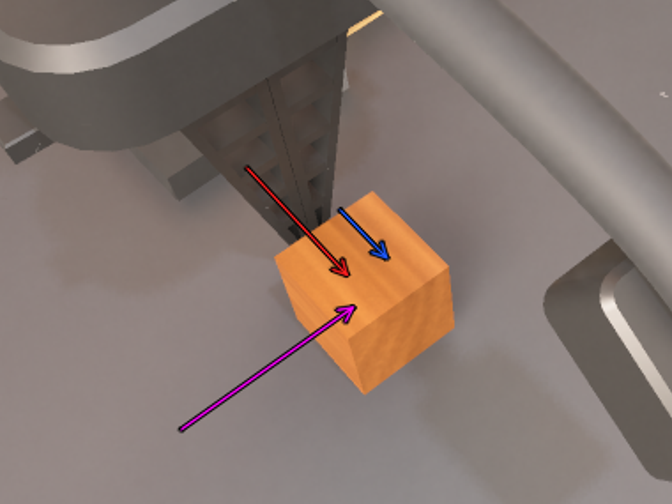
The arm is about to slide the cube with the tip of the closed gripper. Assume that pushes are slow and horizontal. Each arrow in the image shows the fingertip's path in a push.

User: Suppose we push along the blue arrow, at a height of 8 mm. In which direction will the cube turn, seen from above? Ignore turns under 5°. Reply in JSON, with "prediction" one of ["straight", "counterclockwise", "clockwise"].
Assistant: {"prediction": "clockwise"}
